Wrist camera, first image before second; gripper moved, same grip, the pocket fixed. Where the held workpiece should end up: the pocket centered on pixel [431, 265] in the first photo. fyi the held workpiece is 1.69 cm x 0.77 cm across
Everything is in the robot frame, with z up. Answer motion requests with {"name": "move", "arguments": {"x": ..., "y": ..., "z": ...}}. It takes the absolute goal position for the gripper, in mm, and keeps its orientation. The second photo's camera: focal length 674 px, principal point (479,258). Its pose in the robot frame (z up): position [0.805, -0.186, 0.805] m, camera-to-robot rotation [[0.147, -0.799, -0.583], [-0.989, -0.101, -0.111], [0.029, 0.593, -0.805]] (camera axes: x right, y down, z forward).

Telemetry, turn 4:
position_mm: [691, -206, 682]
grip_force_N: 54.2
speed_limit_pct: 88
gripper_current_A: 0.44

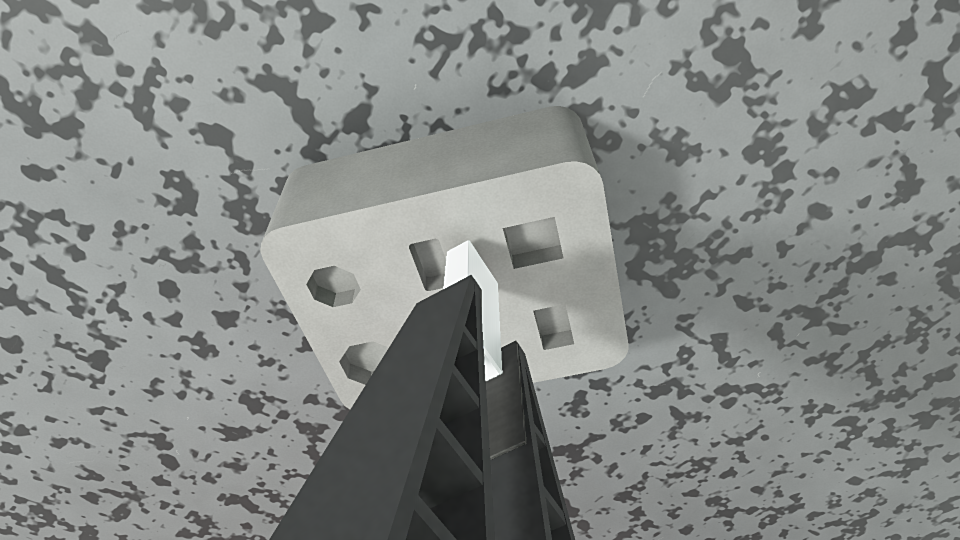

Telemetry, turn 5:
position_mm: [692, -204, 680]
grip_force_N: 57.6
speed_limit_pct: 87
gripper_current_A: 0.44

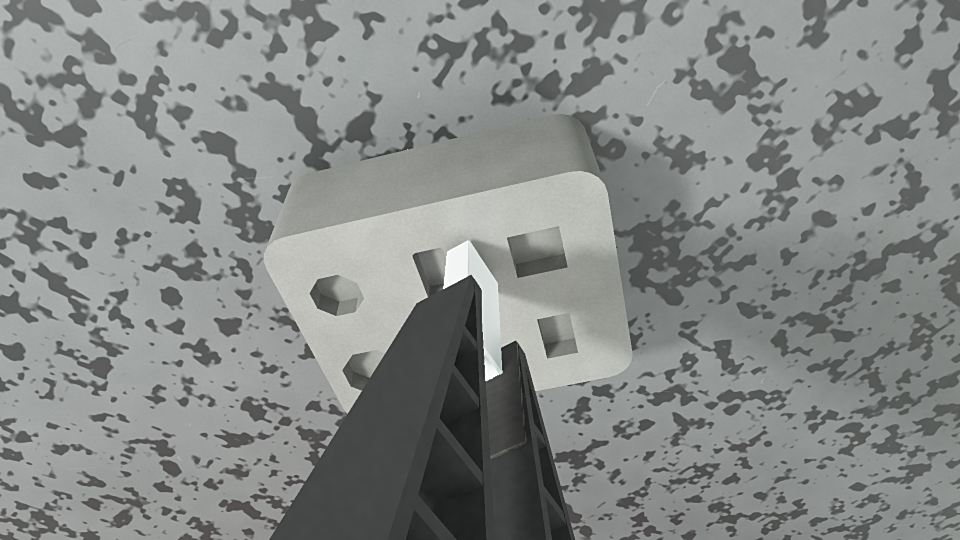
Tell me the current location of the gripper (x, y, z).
[692, -204, 680]

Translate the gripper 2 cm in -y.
{"name": "move", "arguments": {"x": 692, "y": -224, "z": 680}}
